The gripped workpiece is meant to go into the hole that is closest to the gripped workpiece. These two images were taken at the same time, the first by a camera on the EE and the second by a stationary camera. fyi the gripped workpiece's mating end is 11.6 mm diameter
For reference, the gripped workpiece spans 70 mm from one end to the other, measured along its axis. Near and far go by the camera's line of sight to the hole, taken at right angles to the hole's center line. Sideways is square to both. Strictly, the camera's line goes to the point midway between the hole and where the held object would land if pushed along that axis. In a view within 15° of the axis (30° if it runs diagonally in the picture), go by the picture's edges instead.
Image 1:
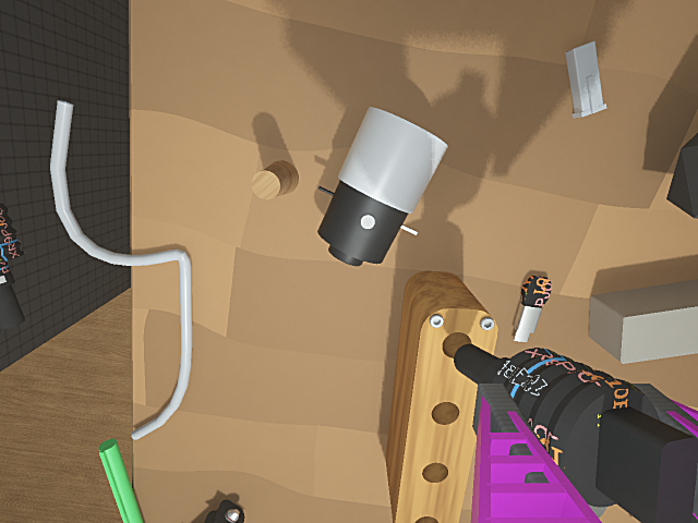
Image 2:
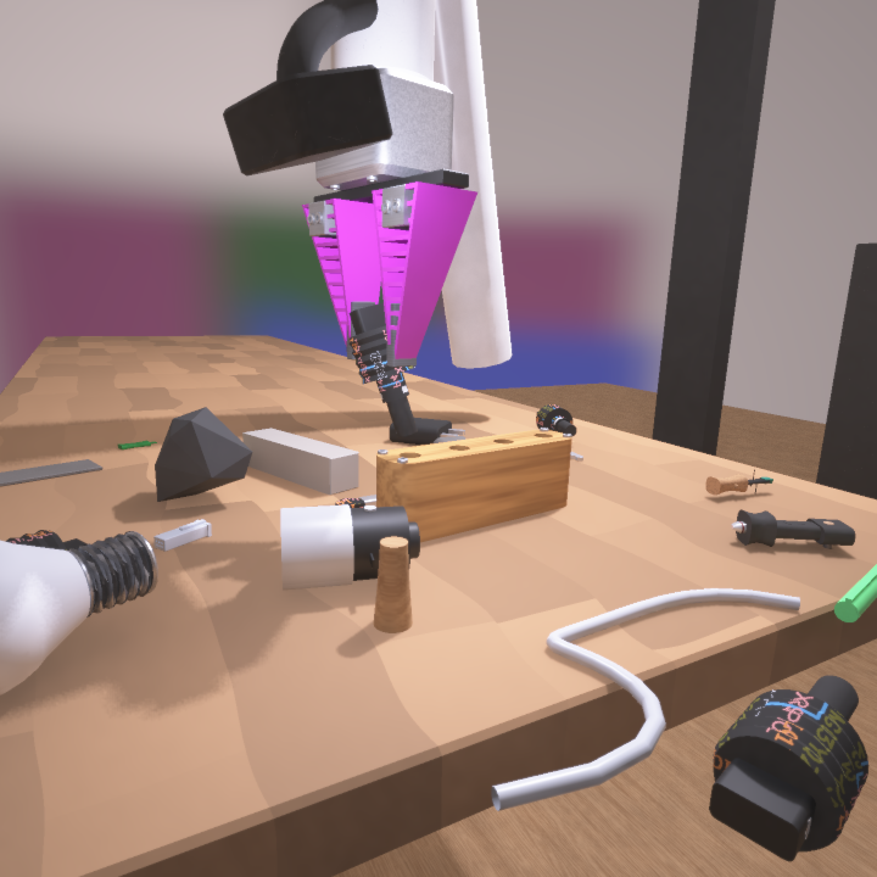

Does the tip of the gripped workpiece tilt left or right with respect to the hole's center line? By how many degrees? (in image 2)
right, 19 deg
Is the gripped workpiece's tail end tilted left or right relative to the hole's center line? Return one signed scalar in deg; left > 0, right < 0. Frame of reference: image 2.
+19
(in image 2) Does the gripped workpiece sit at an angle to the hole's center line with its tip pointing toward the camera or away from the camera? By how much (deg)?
toward, 5 deg
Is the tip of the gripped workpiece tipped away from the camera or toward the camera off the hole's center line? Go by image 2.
toward
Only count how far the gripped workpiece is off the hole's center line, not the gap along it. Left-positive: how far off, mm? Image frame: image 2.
1.4 mm
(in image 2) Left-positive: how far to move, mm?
-1.4 mm
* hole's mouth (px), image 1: (456, 345)
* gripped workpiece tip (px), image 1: (466, 358)
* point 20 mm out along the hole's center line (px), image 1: (473, 375)
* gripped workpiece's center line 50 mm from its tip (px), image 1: (583, 429)
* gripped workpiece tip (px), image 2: (407, 434)
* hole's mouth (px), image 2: (409, 455)
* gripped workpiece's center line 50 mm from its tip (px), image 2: (378, 344)
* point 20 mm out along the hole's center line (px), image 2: (410, 419)
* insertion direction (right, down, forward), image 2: [-0.03, 0.97, 0.22]
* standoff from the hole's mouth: 11.7 mm
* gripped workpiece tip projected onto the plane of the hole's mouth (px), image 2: (407, 455)
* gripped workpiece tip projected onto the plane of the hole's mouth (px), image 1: (457, 342)
